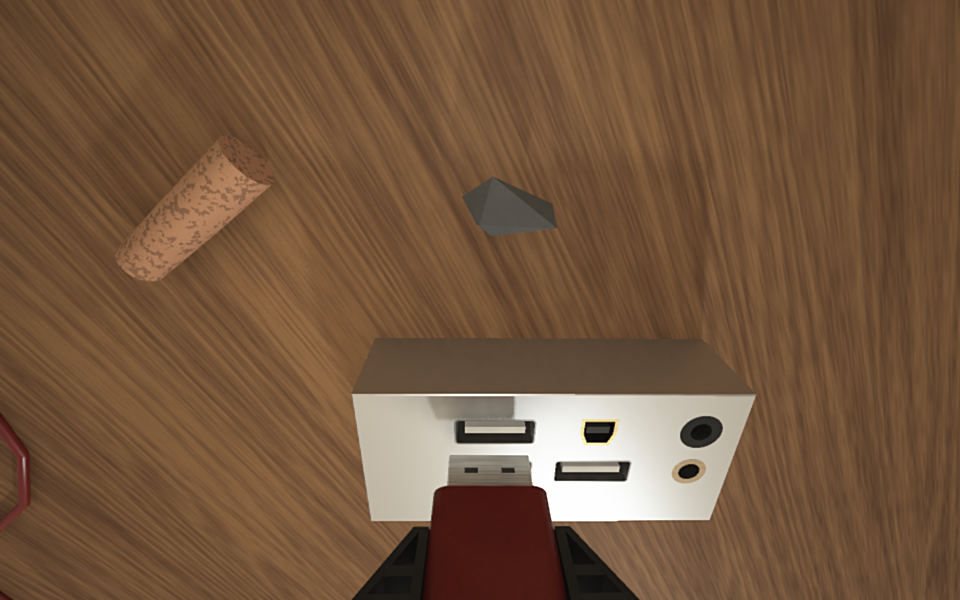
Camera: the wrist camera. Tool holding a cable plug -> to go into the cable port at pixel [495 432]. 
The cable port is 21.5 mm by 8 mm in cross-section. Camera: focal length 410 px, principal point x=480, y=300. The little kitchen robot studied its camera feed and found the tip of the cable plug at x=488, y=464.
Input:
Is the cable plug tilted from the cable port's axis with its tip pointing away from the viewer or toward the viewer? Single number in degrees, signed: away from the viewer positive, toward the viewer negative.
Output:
0.0
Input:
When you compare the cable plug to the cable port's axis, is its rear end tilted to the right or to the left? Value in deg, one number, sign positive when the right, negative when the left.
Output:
0.0
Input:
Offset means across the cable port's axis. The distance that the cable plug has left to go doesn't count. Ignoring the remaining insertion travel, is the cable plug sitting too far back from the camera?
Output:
Yes.
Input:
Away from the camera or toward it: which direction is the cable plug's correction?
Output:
Toward the camera.
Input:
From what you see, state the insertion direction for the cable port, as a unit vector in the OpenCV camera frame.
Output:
[-0.01, -0.43, 0.90]
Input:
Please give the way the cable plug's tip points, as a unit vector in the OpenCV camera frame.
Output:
[-0.01, -0.43, 0.90]
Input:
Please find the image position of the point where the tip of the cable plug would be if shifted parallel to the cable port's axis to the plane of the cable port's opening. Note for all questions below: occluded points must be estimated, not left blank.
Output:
x=488, y=445
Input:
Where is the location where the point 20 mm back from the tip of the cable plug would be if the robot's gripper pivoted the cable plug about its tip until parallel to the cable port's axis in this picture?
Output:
x=491, y=536
